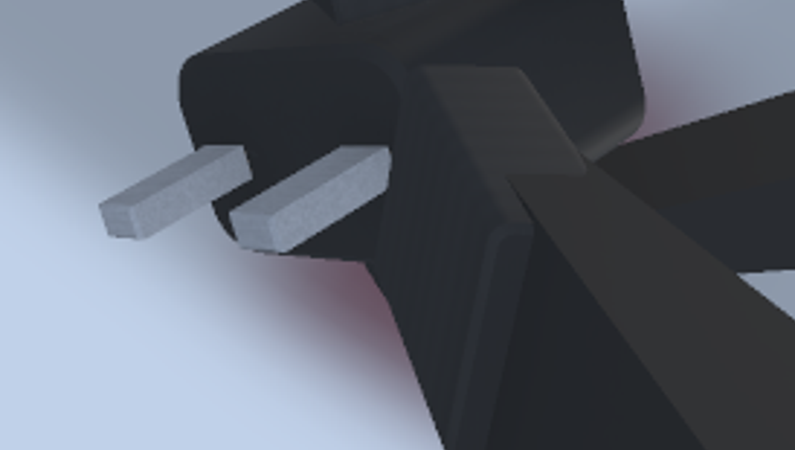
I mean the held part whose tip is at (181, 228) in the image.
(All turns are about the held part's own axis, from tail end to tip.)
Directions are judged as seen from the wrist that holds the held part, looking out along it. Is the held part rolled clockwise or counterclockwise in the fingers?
clockwise

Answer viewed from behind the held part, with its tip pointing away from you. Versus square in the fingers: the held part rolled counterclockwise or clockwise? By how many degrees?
clockwise, 5 deg

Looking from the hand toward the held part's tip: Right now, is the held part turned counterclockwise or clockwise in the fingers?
clockwise
